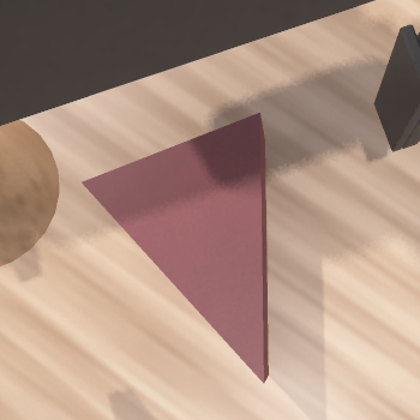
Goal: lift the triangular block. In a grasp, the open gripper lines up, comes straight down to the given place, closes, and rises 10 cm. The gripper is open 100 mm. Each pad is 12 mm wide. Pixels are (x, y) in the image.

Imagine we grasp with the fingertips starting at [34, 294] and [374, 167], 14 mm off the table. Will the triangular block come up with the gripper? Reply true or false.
true
